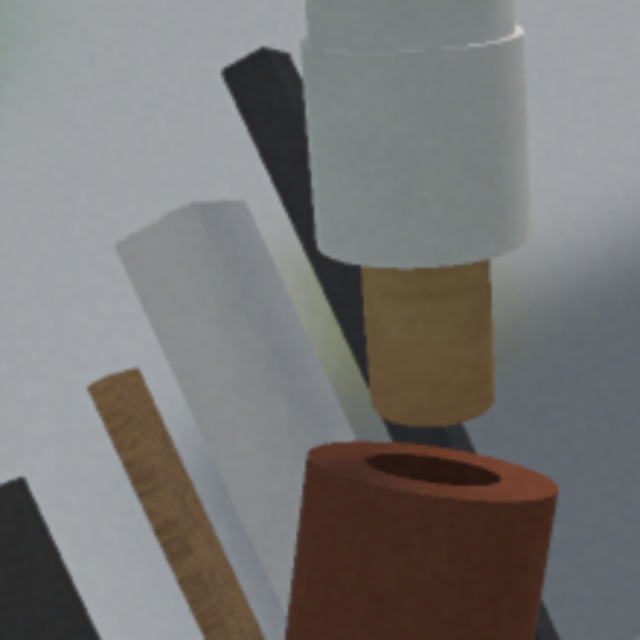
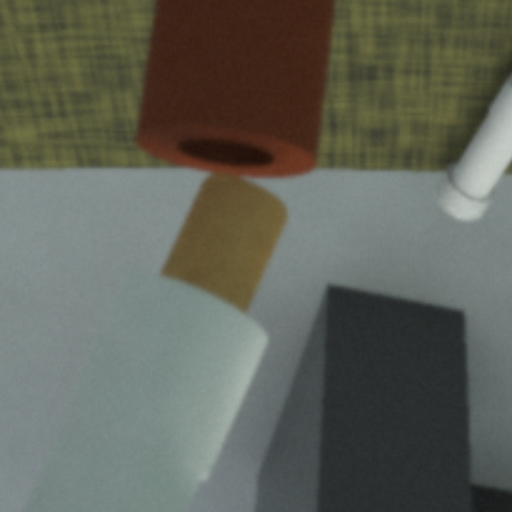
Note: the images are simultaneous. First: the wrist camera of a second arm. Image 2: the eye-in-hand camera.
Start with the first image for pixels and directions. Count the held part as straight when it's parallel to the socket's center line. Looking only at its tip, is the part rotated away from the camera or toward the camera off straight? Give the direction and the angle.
Away from the camera, 14°
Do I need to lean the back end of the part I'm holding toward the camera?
No.
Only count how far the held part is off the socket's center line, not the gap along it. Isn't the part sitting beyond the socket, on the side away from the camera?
Yes
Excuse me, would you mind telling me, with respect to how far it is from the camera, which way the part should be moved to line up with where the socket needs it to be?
Nearer the camera
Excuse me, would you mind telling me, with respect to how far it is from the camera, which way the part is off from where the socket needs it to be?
Too far from the camera
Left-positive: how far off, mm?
0.8 mm
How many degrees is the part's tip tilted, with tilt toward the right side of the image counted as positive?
10°
